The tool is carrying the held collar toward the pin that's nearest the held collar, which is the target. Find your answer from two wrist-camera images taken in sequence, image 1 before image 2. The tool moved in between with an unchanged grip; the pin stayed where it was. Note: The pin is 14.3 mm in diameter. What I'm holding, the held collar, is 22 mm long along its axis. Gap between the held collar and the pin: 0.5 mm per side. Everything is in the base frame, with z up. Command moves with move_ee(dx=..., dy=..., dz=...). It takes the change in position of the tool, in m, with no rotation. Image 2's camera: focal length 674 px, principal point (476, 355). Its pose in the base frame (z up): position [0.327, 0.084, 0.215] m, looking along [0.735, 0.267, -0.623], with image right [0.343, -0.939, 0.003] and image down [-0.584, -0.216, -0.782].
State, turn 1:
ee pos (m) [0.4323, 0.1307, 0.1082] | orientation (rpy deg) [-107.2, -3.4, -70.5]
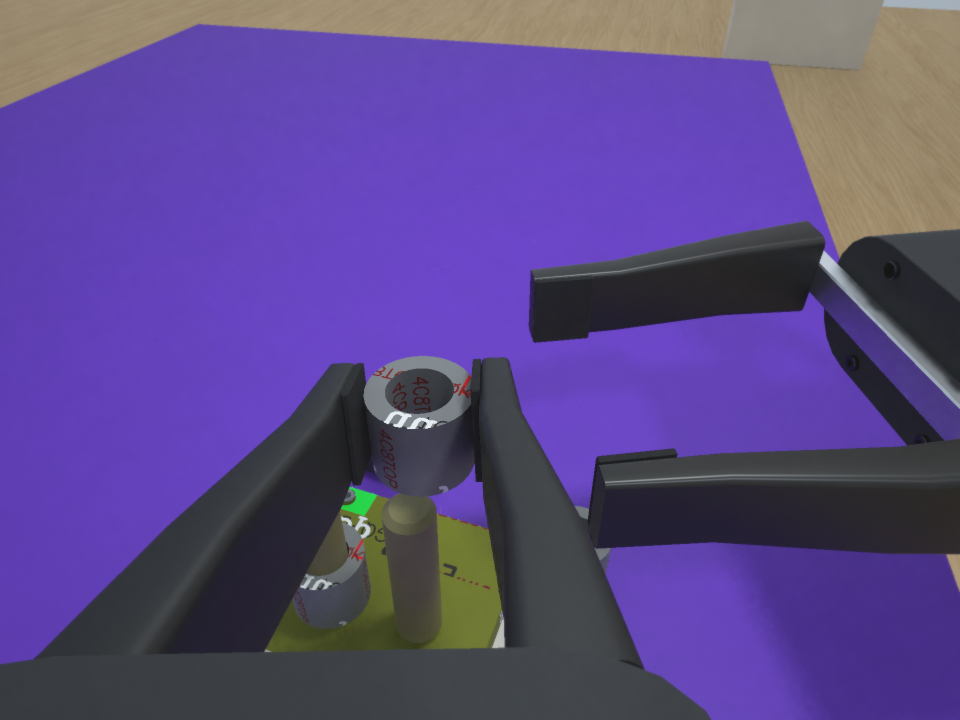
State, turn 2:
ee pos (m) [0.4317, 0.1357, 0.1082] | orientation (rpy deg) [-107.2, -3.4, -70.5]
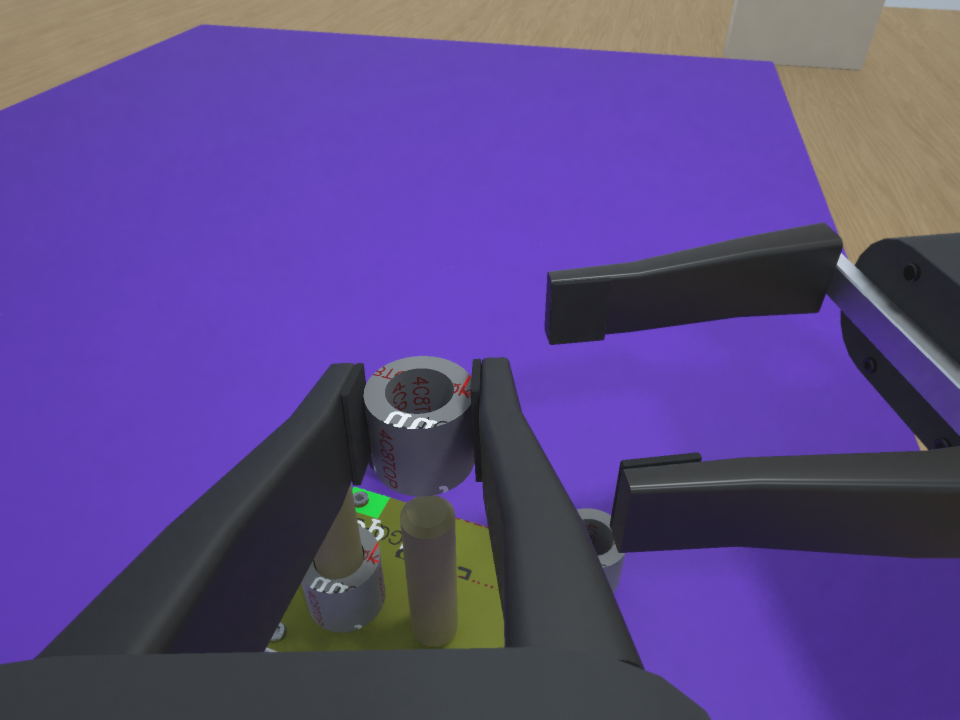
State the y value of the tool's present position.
0.1357 m

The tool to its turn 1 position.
move_ee(dx=0.0006, dy=-0.0050, dz=0.0000)

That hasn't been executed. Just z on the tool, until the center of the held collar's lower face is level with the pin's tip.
move_ee(dx=0.0000, dy=0.0000, dz=-0.0187)

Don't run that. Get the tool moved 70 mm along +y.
move_ee(dx=0.0000, dy=0.0700, dz=0.0000)

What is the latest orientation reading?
[-107.2, -3.4, -70.5]
